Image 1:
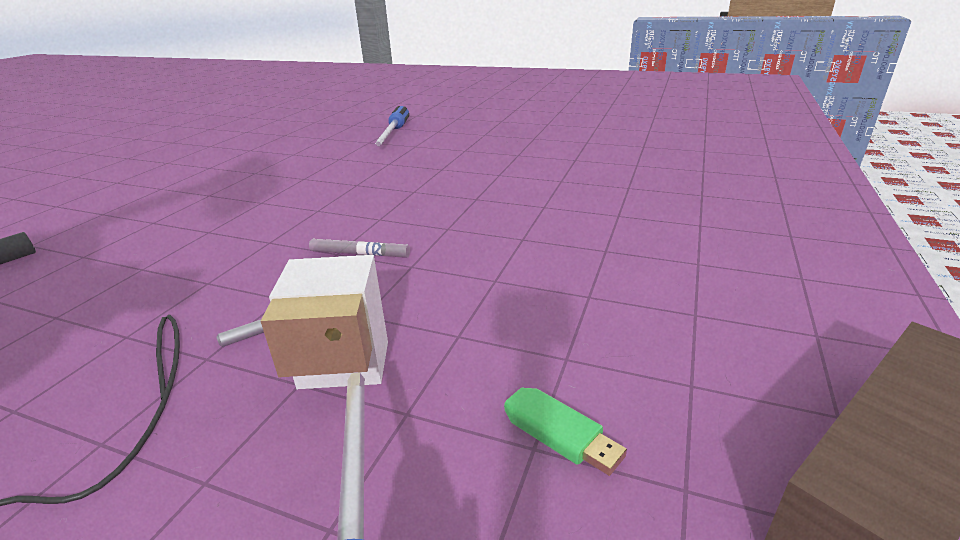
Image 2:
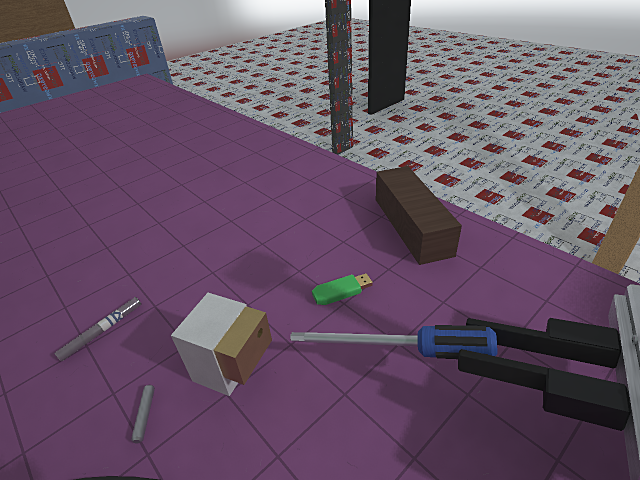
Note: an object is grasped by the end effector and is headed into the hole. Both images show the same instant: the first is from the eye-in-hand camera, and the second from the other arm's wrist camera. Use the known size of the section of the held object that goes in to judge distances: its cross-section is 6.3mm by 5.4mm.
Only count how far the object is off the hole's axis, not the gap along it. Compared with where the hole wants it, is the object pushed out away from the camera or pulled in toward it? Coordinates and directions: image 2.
Pushed out
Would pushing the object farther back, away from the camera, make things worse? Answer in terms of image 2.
Yes
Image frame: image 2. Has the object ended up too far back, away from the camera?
Yes
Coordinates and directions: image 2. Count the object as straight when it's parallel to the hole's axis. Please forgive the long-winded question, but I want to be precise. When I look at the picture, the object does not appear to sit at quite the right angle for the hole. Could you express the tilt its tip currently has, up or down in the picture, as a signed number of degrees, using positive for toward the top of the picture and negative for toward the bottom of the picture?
-14°
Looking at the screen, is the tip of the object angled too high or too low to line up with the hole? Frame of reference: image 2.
Too low
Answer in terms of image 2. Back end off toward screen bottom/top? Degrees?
Toward screen top, 14°
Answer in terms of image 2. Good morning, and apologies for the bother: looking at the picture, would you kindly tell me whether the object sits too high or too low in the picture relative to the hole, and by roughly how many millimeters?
Too high, by 4 mm
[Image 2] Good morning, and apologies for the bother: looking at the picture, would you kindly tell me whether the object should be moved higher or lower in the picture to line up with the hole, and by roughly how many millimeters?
Lower, by 4 mm
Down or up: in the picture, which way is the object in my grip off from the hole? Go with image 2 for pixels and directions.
up
